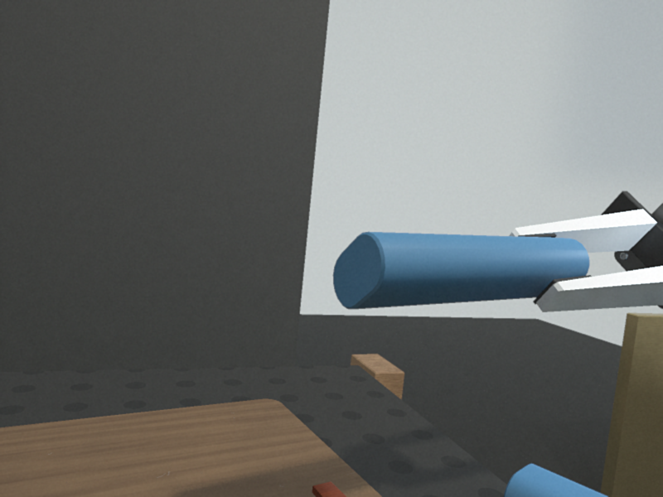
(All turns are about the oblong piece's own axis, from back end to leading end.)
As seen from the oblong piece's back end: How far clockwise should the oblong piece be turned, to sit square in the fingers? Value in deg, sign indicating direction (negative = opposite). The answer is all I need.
+13
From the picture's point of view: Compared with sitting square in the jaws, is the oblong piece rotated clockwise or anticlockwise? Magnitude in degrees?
13° clockwise
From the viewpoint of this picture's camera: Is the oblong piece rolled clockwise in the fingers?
Yes
